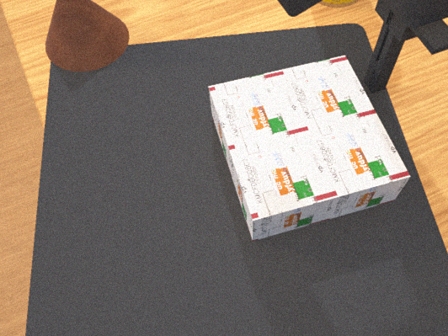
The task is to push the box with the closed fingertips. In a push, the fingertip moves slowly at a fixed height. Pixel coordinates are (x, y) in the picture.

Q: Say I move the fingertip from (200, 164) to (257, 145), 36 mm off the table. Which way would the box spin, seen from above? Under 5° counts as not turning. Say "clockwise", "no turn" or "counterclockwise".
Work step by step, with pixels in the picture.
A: In the picture, it goes mostly right.
The center of mass is at (301, 143). Projected to the push's height, it's at (303, 132).
The push's line passes through the center of mass.
Pushing right, through the center of mass, slides it with almost no turn.
Answer: no turn
